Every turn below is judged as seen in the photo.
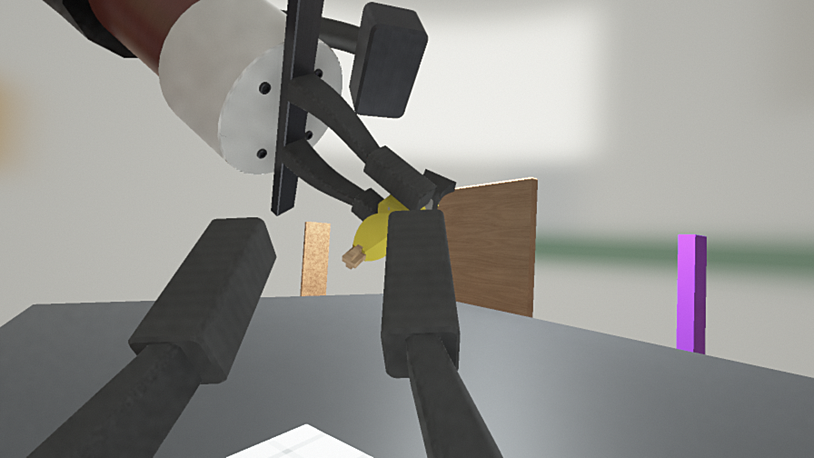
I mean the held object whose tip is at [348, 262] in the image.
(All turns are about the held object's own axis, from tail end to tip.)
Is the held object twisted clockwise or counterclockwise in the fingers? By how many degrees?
14 deg counterclockwise
